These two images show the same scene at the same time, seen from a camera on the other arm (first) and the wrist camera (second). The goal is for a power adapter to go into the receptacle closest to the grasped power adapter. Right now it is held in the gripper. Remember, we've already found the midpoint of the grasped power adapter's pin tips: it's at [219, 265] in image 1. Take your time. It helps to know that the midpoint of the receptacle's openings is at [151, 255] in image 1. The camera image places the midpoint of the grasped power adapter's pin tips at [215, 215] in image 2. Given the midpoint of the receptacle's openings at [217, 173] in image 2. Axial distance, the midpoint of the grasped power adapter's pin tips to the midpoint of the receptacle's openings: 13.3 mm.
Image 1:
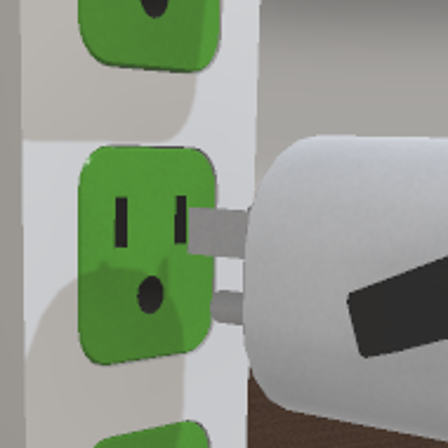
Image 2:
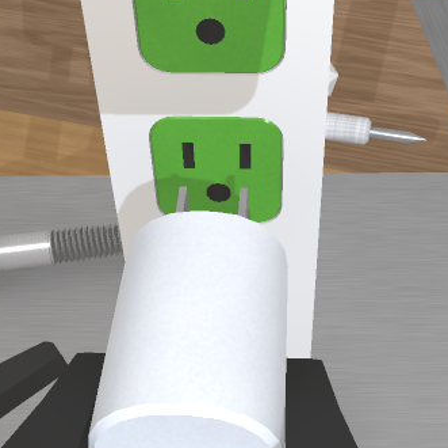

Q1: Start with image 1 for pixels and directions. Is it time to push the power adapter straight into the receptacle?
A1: Yes. It's lined up and straight, so guide it straight in.
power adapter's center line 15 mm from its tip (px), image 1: [302, 273]
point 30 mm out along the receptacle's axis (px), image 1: [311, 272]
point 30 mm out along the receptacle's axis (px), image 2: [207, 271]
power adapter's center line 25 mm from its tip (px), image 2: [205, 303]
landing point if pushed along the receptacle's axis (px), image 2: [219, 174]
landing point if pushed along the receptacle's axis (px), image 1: [153, 257]
